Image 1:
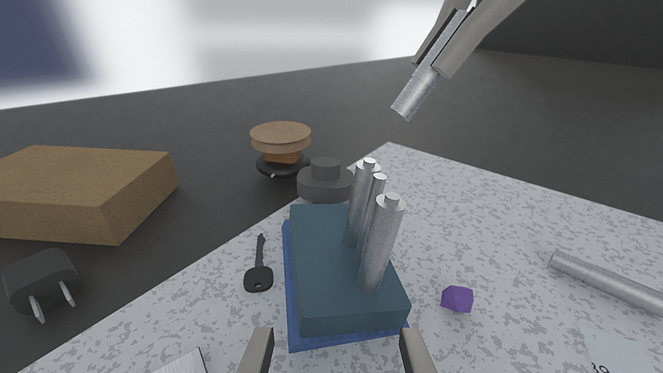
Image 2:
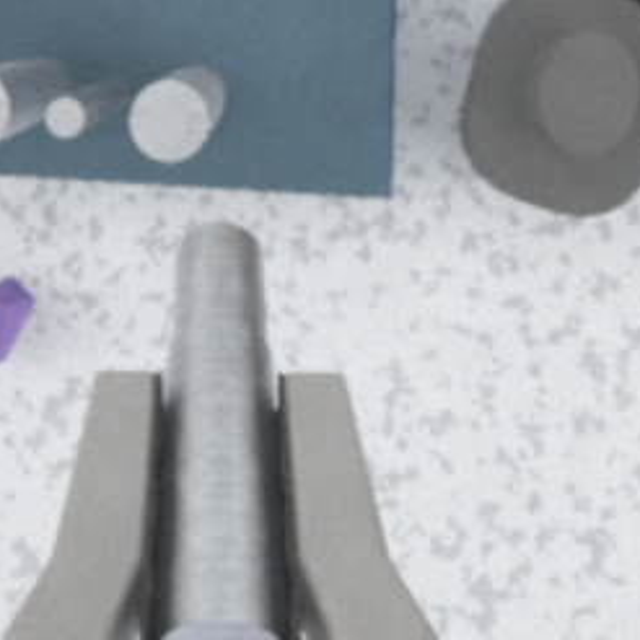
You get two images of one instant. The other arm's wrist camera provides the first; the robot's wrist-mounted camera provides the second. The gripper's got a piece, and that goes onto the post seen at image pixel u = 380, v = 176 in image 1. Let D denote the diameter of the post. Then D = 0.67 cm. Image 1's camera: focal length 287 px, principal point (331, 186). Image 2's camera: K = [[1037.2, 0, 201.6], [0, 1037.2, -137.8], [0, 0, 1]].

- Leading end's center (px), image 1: (399, 115)
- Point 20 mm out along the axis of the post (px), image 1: (389, 138)
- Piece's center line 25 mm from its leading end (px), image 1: (428, 74)
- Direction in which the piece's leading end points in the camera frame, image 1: [-0.55, 0.79, 0.28]
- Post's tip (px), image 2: (65, 117)
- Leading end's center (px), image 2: (219, 256)
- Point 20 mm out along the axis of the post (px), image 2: (36, 131)
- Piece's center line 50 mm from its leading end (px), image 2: (220, 606)
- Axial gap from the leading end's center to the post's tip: 22.8 mm
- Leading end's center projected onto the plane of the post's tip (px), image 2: (228, 223)
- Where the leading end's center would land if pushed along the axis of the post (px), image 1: (389, 152)
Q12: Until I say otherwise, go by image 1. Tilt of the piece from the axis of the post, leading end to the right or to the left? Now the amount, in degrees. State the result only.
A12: Left, 23 degrees
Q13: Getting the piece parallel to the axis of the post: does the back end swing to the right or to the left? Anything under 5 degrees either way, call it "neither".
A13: Left
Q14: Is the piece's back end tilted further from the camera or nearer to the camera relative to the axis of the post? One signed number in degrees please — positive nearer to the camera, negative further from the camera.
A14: -17
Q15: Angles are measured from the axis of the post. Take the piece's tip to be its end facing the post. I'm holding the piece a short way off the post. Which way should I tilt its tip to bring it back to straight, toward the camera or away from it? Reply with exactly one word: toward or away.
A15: away
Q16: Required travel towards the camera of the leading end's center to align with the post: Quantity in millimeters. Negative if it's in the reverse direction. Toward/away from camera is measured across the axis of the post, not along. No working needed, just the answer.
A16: 32.8
